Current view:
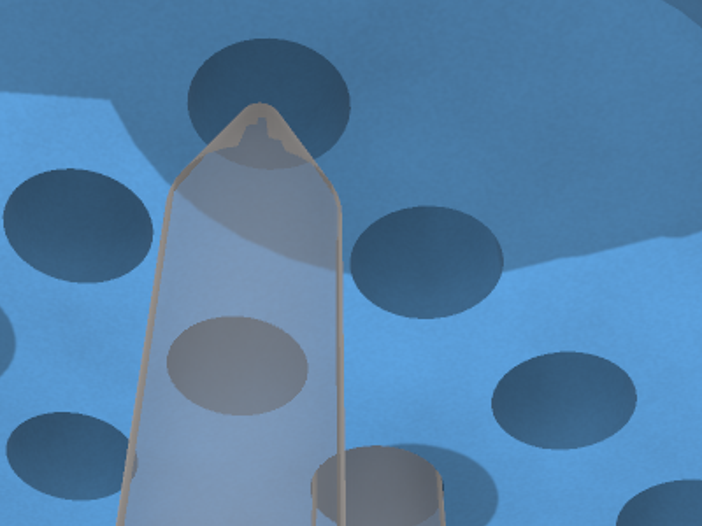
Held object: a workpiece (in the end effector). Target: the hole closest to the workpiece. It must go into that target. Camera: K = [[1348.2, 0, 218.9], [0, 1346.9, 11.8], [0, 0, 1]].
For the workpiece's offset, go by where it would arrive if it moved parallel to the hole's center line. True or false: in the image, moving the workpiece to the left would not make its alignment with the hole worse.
False
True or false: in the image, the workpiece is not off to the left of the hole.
False
